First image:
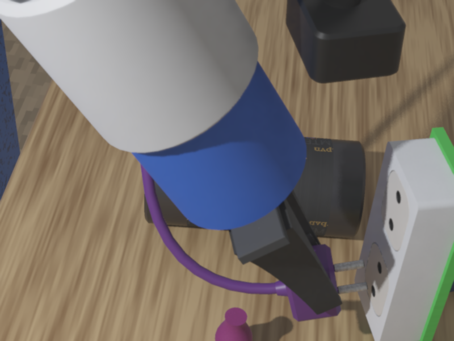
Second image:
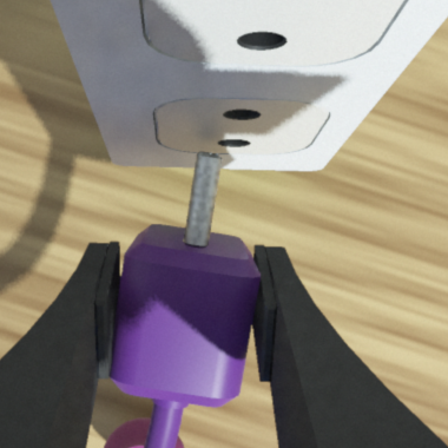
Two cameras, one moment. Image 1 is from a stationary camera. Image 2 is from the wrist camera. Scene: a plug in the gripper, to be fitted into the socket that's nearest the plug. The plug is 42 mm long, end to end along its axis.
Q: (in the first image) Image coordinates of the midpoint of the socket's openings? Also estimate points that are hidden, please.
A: [376, 279]
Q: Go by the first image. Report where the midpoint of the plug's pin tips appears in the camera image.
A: [365, 274]
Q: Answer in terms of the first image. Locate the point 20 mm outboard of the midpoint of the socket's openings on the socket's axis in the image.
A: [339, 283]
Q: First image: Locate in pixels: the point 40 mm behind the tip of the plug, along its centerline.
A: [290, 286]
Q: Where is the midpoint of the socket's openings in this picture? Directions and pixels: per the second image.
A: [237, 129]
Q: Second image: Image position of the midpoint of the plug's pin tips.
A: [209, 153]
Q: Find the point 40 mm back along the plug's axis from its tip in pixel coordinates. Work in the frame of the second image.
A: [176, 364]
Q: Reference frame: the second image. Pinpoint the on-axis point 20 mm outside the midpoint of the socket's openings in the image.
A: [235, 241]
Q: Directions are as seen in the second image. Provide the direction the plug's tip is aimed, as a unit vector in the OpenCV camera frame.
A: [0.16, -0.97, -0.20]
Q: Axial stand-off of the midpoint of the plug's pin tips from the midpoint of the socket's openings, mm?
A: 4.0 mm
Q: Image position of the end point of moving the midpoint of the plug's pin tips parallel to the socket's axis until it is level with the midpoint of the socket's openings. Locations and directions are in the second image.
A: [209, 131]
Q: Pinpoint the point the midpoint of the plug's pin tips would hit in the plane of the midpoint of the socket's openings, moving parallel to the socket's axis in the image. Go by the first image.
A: [373, 274]
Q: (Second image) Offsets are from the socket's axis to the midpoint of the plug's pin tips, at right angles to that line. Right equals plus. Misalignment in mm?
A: -5.0 mm
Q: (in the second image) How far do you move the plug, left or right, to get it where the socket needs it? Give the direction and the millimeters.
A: 5.0 mm right
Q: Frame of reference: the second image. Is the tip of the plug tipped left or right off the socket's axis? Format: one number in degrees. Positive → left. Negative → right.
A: -8
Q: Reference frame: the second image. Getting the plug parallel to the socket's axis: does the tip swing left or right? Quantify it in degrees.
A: left, 8°
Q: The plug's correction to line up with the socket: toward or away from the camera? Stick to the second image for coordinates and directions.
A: Toward
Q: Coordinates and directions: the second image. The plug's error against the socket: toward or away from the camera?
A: Away
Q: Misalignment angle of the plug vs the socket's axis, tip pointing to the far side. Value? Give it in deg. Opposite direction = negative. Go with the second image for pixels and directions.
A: -14
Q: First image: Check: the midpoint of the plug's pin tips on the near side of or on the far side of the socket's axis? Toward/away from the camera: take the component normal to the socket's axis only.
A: far side
